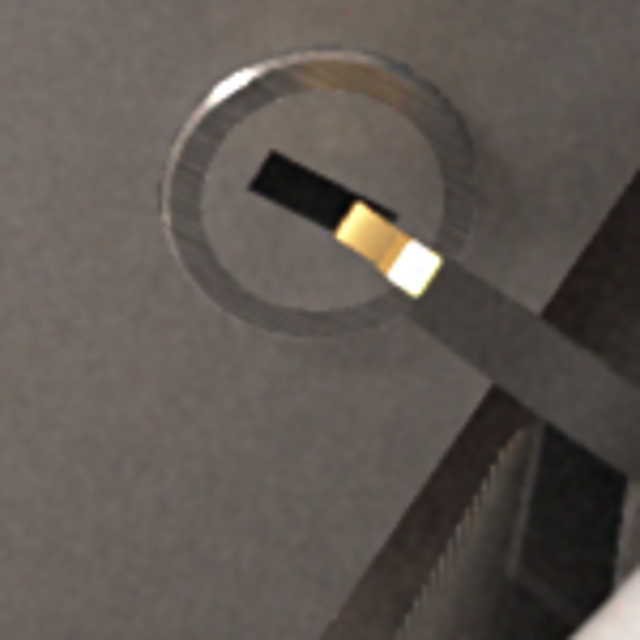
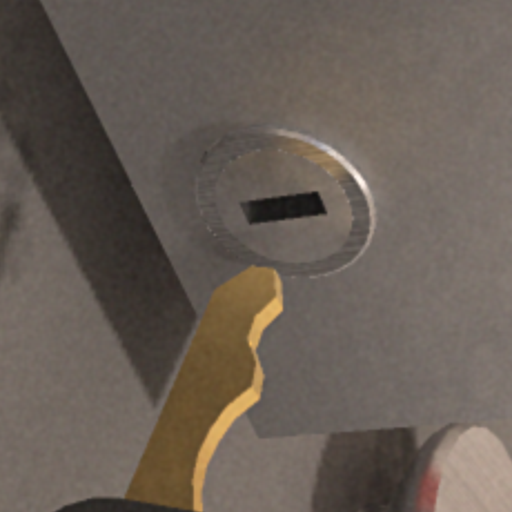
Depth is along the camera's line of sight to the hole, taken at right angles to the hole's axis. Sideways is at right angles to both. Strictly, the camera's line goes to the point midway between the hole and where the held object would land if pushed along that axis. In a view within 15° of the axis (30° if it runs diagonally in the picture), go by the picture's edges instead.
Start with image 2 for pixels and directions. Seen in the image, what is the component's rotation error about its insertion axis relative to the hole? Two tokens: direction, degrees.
clockwise 7
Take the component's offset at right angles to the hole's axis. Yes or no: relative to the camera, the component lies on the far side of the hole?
Yes
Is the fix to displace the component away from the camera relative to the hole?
No
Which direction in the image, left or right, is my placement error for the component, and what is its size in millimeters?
Right, 1.1 mm
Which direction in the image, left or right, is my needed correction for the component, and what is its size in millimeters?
Left, 1.1 mm
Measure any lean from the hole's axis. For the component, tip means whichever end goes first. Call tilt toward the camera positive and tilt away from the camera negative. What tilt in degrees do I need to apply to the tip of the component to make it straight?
-17°
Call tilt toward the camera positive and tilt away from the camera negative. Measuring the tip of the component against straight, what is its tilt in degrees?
+17°
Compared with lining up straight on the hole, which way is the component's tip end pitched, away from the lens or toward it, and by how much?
Toward the lens, 17°
